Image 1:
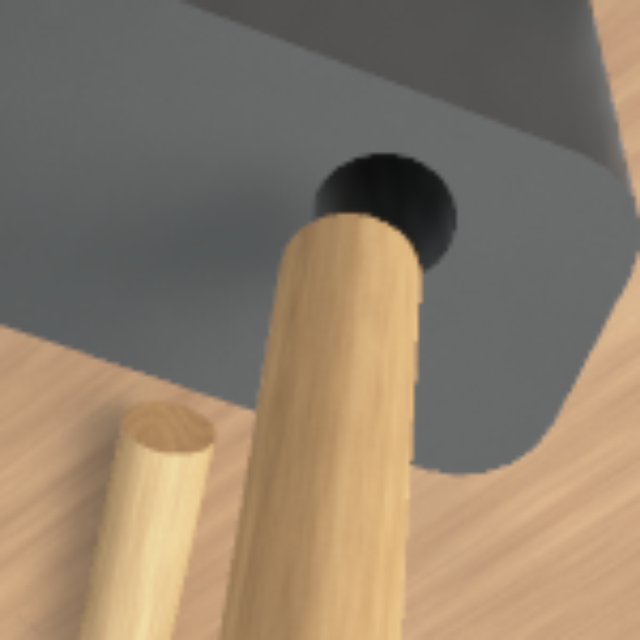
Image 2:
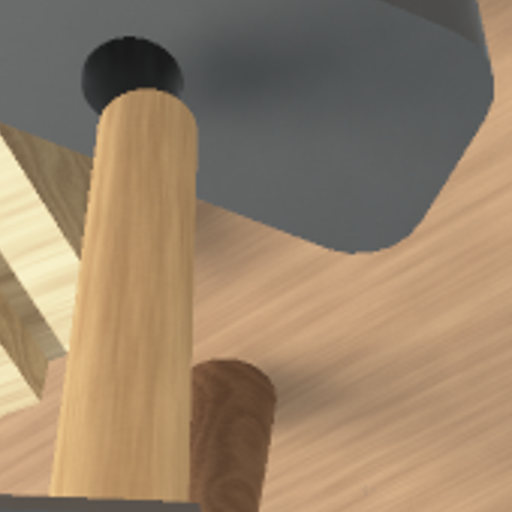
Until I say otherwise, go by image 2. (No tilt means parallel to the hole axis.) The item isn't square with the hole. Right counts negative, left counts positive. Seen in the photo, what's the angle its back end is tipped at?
-2°
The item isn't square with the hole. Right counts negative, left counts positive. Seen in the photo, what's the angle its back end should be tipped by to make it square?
2°
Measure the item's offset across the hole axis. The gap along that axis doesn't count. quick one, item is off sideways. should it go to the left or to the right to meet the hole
to the left
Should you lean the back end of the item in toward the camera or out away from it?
away
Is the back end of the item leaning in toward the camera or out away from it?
toward
